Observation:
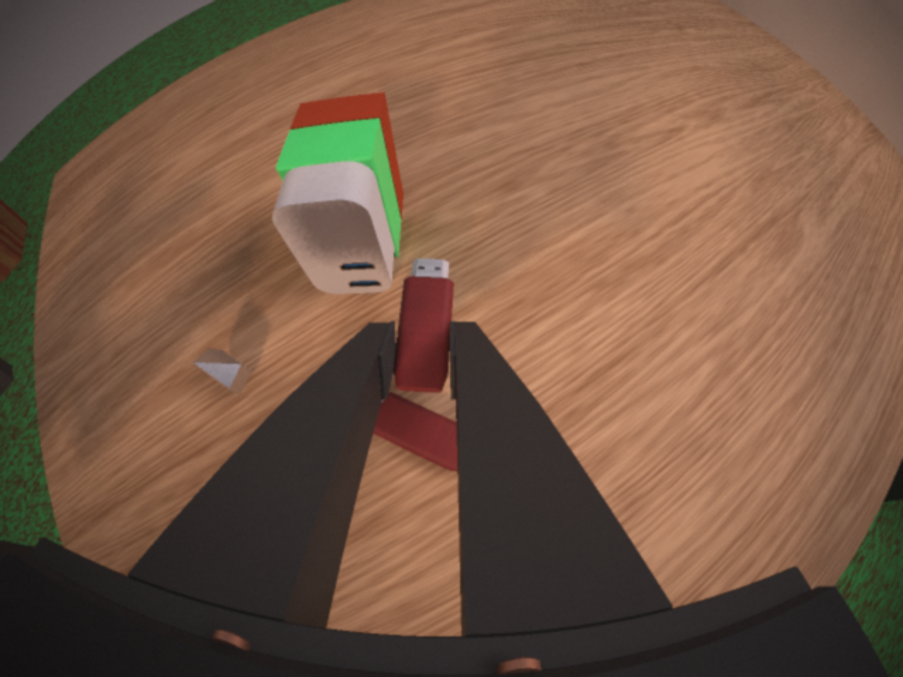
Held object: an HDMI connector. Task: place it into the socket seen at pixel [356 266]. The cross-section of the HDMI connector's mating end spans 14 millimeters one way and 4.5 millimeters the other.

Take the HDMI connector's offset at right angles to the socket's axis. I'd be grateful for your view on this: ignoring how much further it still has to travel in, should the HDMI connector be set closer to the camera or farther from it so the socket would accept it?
farther
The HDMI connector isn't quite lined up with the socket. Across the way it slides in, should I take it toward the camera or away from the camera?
away
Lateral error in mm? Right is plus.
29.6 mm
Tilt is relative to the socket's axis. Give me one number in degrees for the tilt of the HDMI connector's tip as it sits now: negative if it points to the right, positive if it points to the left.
-4°
